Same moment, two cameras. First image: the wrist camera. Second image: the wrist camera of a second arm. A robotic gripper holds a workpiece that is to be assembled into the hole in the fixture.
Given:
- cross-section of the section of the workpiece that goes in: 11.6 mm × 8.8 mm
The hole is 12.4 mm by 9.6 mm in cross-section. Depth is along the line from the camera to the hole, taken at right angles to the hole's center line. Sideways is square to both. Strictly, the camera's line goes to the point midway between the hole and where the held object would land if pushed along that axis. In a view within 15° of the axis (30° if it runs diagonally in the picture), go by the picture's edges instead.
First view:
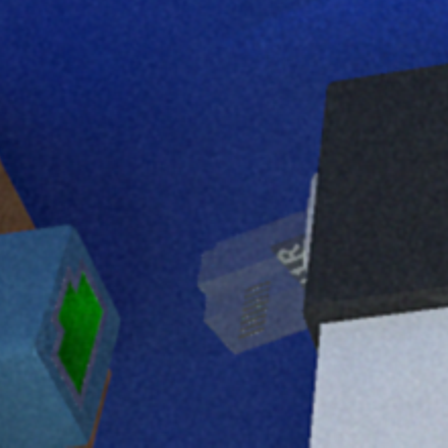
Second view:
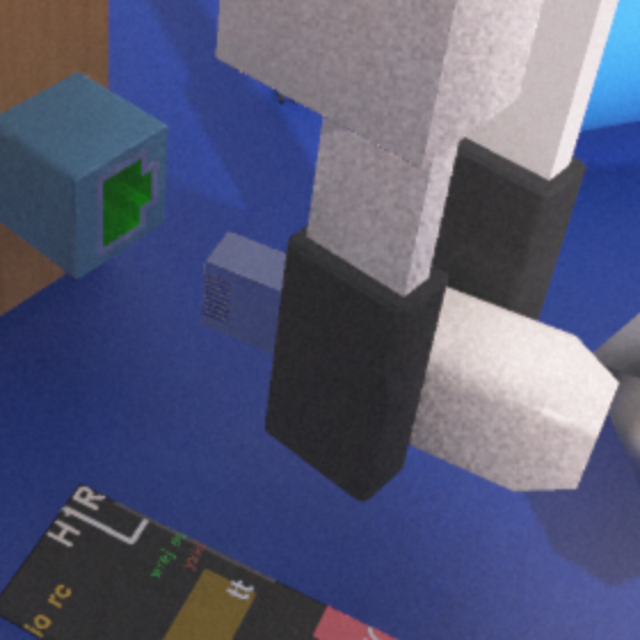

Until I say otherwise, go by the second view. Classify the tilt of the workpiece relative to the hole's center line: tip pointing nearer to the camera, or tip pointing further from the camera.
Nearer

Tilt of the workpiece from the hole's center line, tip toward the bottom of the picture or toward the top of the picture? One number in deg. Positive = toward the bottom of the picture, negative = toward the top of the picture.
12

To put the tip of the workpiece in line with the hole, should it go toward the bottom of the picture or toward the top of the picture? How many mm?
1.3 mm up

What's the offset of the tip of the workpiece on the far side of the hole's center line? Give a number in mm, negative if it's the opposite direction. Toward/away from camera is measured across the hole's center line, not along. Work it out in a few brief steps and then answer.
The second view: tip at (213, 277), hole at (122, 203)
The first view: tip at (224, 298), hole at (81, 332)
Let g be the gap along the axis, d the offset away from the second view's camera, and s the offset downward in the second view
s ≈ 1.3 mm
In the second view it looks 15.5 mm out along the axis: 0.84 g + 0.54 d = 15.5
In the first view it looks -1.7 mm across the axis (down is positive): -1.0 d + 0.06 s = -1.7
Solving: g = 17.3 mm, d = 1.8 mm
Final answer: 1.8
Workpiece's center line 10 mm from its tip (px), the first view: (297, 271)
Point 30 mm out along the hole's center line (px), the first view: (328, 299)
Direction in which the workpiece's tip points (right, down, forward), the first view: [-0.89, 0.38, 0.25]
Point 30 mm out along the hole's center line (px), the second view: (290, 316)
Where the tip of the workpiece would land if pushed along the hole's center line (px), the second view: (122, 215)
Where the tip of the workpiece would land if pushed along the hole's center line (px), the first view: (85, 316)

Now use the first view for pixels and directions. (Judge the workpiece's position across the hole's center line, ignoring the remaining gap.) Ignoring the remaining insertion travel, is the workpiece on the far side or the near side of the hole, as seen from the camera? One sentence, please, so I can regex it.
It is on the far side.

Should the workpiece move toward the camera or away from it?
toward
